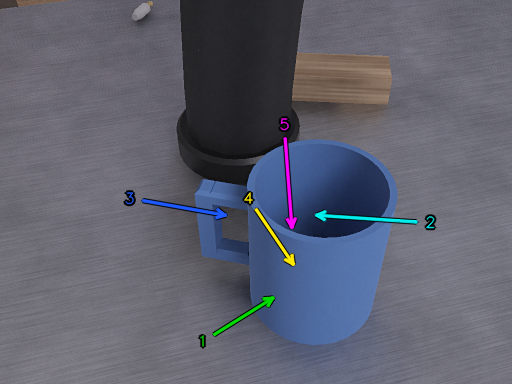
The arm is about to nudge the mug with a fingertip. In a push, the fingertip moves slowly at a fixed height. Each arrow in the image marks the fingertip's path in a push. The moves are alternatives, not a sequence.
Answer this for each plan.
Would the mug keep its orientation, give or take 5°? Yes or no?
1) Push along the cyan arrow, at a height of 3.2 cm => No
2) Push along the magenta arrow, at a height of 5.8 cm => No
